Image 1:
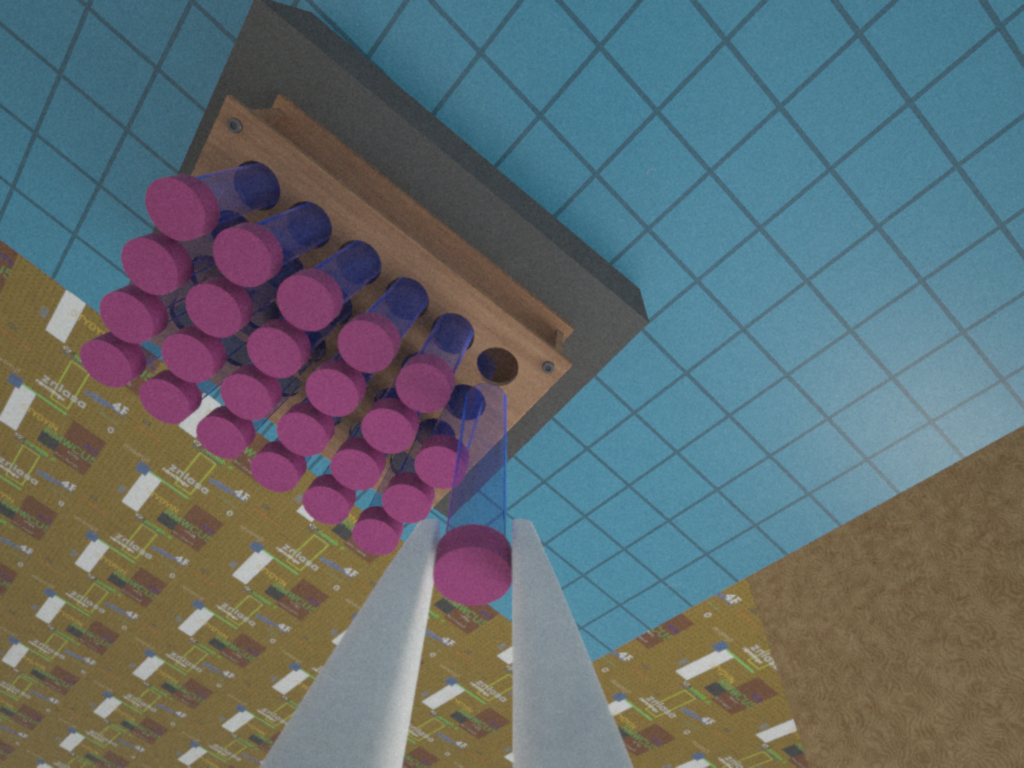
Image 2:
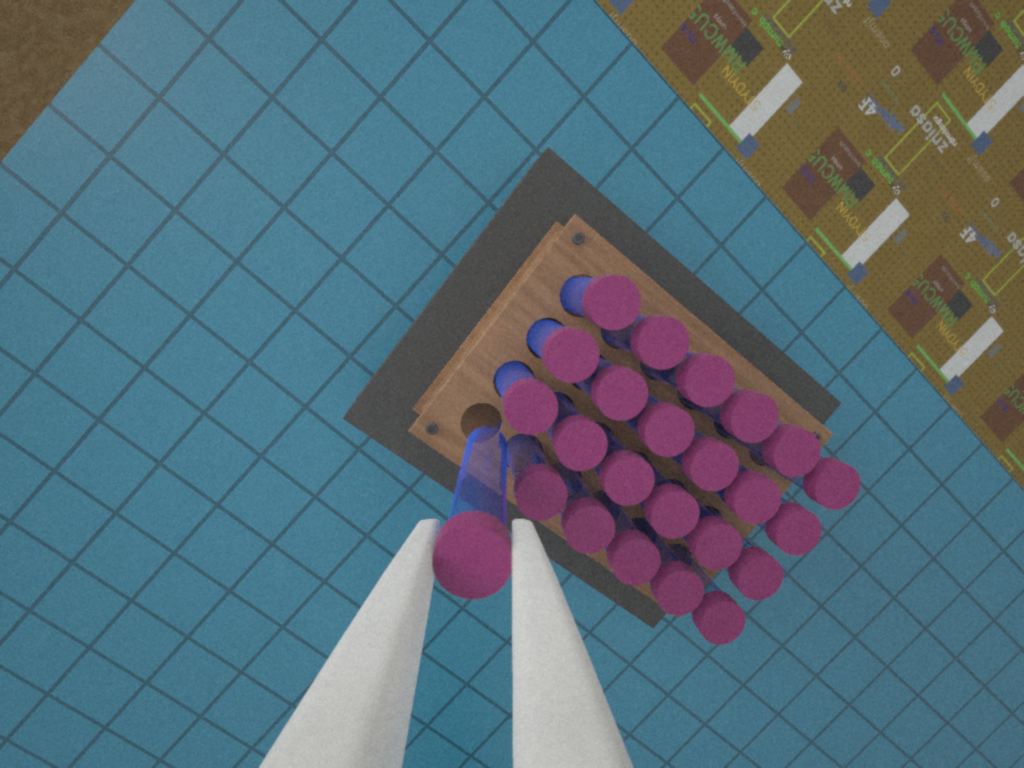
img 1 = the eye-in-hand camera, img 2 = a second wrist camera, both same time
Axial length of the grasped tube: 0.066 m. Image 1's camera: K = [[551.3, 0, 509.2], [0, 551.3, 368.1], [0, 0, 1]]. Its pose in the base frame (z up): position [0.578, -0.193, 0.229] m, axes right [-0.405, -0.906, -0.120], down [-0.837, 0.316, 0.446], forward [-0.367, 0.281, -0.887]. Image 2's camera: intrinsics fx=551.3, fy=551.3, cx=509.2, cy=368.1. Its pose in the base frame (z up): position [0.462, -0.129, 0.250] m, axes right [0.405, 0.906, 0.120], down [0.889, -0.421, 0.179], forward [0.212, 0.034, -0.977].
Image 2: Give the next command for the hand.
Swing the grasped tube's back end 7 deg to the right, pivoting on its tip. Then push it straight in.
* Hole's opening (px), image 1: (496, 367)
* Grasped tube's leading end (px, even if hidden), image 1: (486, 399)
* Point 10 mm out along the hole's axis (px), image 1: (492, 381)
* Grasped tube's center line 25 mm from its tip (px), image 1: (482, 449)
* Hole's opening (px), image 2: (481, 423)
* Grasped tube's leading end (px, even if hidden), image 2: (486, 445)
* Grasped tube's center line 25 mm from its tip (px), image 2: (482, 477)
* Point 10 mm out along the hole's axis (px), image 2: (483, 431)
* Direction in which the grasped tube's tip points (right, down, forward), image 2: [0.00, -0.19, 0.98]
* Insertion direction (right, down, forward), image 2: [-0.12, -0.18, 0.98]
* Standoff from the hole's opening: 22 mm
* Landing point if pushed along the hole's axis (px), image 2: (481, 424)
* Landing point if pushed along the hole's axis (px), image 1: (497, 365)
